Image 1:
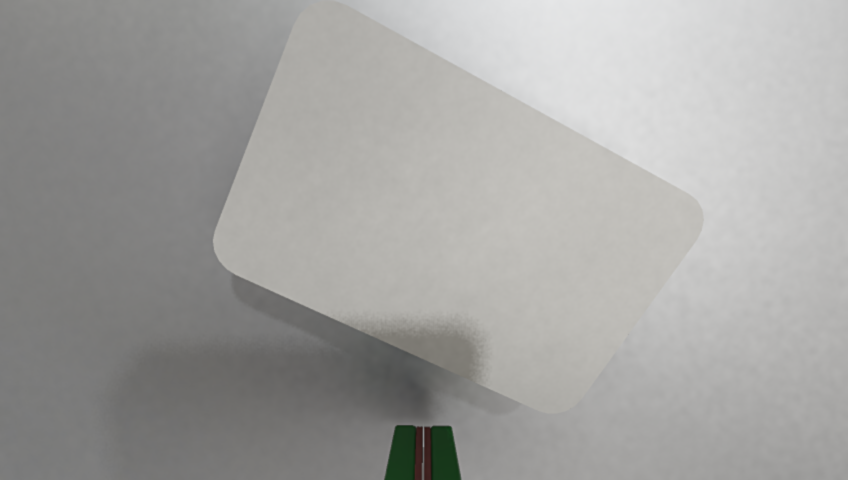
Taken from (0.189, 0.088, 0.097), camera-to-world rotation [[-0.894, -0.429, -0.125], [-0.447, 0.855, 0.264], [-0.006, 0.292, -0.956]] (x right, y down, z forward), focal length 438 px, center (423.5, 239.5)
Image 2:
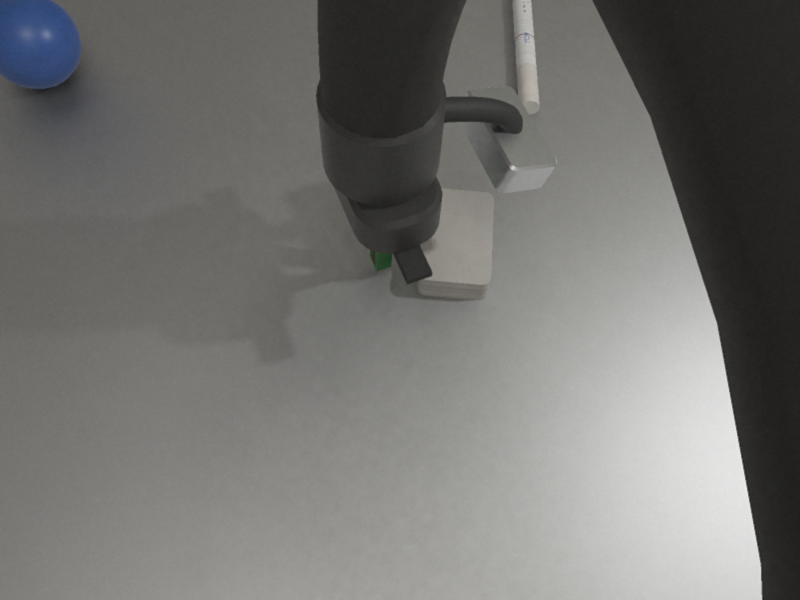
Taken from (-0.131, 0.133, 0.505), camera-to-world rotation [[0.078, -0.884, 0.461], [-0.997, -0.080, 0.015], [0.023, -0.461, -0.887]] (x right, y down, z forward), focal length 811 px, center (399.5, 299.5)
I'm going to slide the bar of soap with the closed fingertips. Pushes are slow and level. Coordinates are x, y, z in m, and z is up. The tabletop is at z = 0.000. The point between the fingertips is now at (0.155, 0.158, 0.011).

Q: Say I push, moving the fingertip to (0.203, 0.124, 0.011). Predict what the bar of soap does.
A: It slides, and turns clockwise by about 20° (seen from above).
